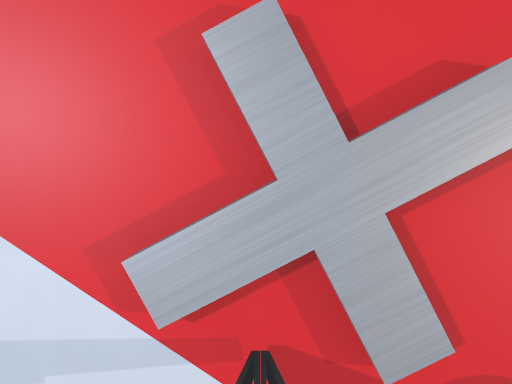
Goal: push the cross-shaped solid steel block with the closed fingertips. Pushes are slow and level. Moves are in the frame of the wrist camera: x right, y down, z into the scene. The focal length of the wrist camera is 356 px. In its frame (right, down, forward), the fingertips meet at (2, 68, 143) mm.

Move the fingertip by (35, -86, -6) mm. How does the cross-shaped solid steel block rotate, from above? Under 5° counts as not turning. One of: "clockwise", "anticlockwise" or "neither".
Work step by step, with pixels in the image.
The push goes from (260, 361) to (352, 145).
In the image, it goes mostly up.
The center of mass is at (327, 195).
The push's line passes through the center of mass.
Pushing up, through the center of mass, slides it with almost no turn.
Answer: neither
